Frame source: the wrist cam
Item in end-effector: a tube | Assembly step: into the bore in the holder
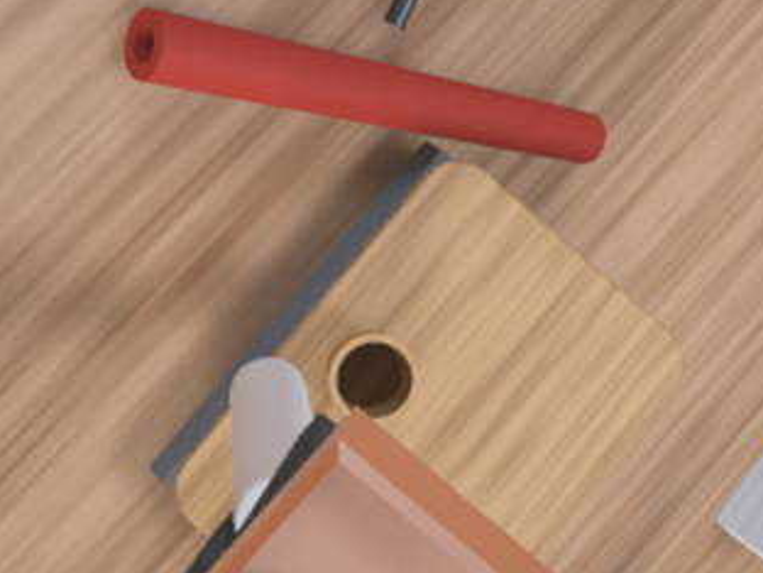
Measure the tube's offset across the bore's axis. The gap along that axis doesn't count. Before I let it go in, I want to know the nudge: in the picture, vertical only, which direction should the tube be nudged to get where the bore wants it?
Up
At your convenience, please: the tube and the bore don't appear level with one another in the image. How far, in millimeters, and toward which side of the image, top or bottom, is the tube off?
Toward the bottom, 2.2 mm
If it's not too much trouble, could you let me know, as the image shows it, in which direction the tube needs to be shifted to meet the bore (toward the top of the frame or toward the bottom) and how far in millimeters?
Toward the top of the frame, 2.2 mm
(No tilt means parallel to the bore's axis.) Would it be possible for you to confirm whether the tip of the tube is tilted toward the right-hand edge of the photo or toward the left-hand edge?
It is tilted toward the left-hand edge.
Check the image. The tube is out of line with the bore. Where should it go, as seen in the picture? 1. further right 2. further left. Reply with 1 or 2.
1
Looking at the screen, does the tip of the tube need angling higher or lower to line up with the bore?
Lower
